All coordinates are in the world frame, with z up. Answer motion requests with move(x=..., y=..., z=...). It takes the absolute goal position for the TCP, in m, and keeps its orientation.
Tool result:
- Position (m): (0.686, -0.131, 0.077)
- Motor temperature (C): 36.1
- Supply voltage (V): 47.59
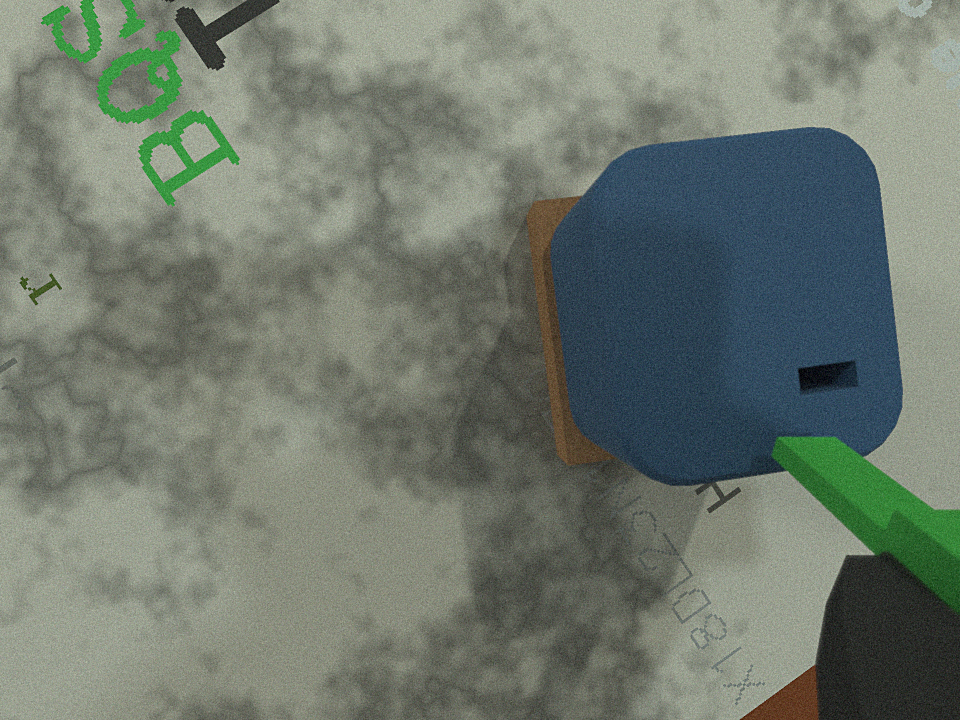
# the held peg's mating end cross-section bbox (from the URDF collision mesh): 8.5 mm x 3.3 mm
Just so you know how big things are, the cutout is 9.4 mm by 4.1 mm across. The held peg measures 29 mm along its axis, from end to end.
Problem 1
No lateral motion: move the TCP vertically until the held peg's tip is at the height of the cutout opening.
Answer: move(x=0.686, y=-0.131, z=0.075)
